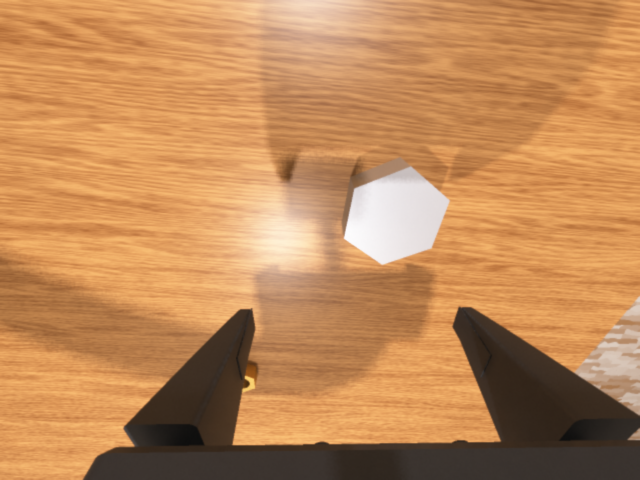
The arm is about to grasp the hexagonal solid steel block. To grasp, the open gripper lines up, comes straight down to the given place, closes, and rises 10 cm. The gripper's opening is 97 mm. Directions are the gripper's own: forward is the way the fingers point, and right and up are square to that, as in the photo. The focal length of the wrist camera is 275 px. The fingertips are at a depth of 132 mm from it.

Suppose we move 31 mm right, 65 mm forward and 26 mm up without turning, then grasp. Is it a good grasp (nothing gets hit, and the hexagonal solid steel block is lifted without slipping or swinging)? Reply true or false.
true
